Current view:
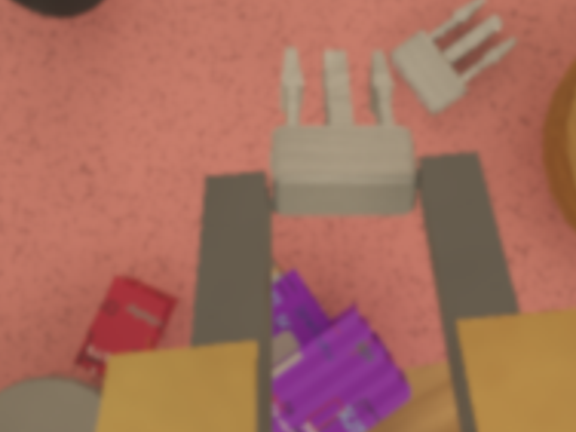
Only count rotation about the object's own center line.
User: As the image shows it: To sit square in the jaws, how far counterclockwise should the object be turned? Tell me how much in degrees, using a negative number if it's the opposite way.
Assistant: +8

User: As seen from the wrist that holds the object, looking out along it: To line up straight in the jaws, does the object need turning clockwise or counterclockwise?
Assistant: counterclockwise

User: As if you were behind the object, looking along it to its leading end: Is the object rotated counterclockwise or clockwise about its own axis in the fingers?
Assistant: clockwise
